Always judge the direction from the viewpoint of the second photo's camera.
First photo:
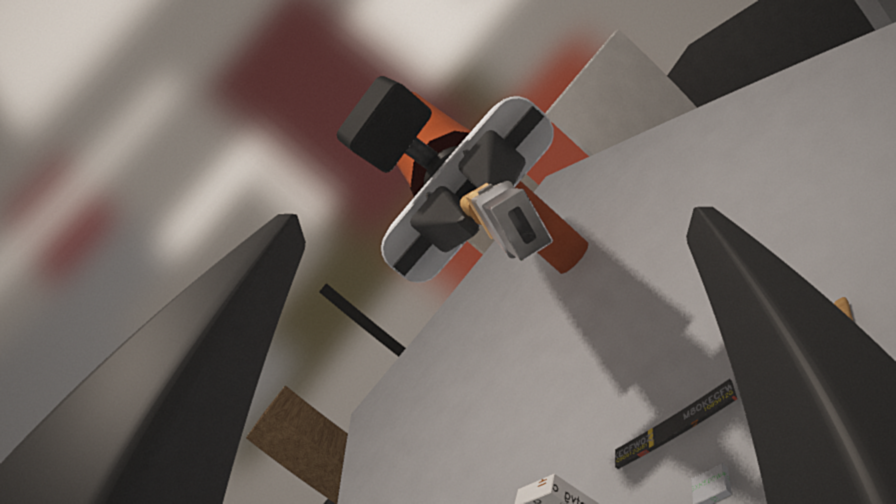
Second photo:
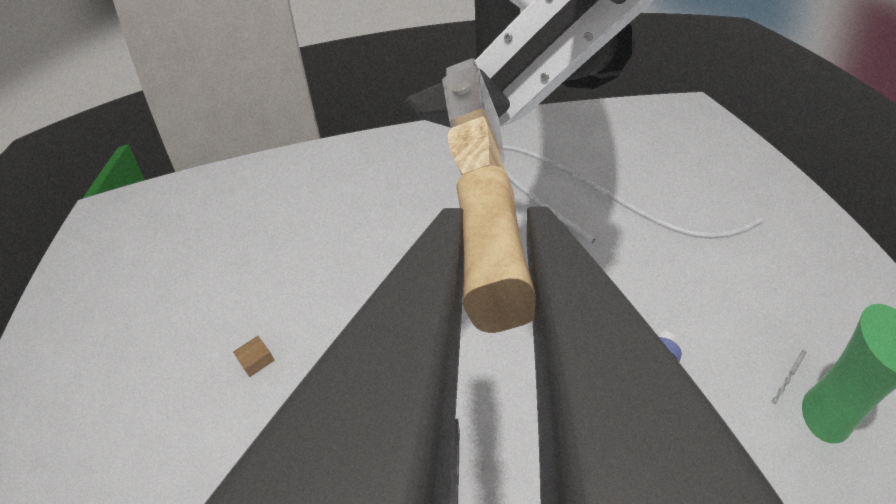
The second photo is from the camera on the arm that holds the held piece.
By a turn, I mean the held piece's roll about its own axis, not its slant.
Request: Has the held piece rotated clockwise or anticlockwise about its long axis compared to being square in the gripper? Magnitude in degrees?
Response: Anticlockwise, 18°

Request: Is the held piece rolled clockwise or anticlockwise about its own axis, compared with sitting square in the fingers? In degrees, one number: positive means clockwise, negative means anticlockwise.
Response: -18

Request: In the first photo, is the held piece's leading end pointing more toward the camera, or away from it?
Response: Toward
